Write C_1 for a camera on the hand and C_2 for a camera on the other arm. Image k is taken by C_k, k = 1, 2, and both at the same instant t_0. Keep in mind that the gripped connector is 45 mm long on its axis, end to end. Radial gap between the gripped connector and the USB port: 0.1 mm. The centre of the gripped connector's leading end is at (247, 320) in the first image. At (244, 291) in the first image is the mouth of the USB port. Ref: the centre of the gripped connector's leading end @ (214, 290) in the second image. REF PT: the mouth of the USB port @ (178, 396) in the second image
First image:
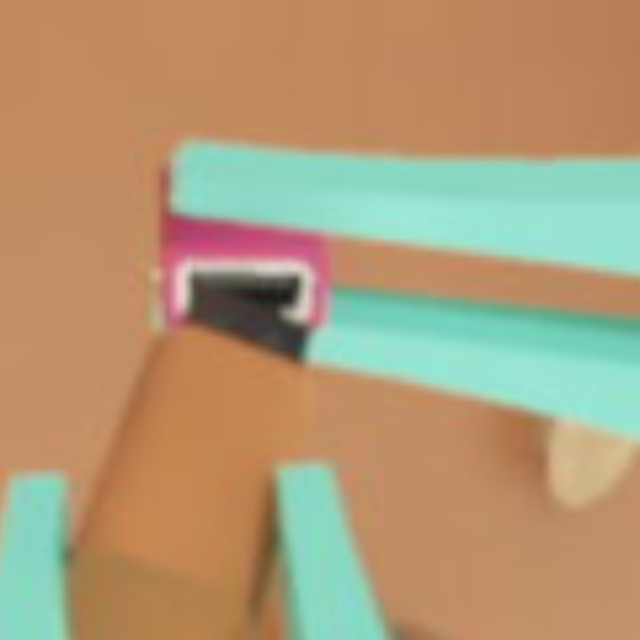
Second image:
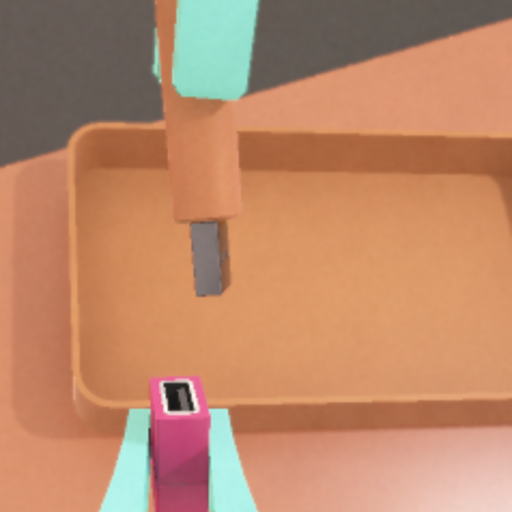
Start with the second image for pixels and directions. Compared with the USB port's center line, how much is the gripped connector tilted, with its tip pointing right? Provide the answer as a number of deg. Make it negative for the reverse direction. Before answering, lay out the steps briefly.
Tip at (214, 290)
30 mm back along its center line: (200, 104)
If it were straight, that would be at (219, 103)
The difference has a component of 18.4 px left
At about 6.36 px/mm, that's 18.4 / 6.36 = 2.9 mm
Its tail end leans asin(2.9 / 30) = 6° that way, so its tip points right
Final answer: 6
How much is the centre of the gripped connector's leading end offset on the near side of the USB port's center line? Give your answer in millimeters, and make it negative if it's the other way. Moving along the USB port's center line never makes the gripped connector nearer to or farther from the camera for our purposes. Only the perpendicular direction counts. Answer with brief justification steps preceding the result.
The second image: tip at (214, 290), USB port at (178, 396)
The first image: tip at (247, 320), USB port at (244, 291)
Let g be the gap along the axis, d the offset away from the second image's camera, and s the offset to the right in the second image
s ≈ 6.0 mm
In the second image it looks 18.2 mm out along the axis: 0.89 g + 0.45 d - 0.01 s = 18.2
In the first image it looks 0.0 mm across the axis (right is positive): -0.96 d + 0.27 s = 0.0
Solving: g = 19.7 mm, d = 1.7 mm
Final answer: -1.7
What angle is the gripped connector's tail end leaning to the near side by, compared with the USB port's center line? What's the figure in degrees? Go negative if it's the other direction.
-11
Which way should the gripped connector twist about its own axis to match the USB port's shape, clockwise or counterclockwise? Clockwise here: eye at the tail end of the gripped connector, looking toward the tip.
Counterclockwise
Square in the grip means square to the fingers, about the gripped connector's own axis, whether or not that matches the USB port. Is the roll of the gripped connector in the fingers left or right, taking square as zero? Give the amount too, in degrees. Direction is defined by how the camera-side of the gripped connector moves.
Left, 20°
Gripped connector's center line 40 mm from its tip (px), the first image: (165, 577)
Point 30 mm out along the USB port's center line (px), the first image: (260, 432)
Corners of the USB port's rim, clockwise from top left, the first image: (186, 268), (304, 271), (301, 312), (184, 310)
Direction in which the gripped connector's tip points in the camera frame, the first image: [0.17, -0.54, 0.82]
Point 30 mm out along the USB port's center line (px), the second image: (179, 232)
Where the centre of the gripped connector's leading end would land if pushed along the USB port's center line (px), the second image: (211, 392)
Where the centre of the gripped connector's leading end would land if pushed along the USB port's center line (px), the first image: (238, 236)
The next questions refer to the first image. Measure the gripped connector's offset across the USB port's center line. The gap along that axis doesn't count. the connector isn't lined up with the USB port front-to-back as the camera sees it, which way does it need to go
back, away from the camera
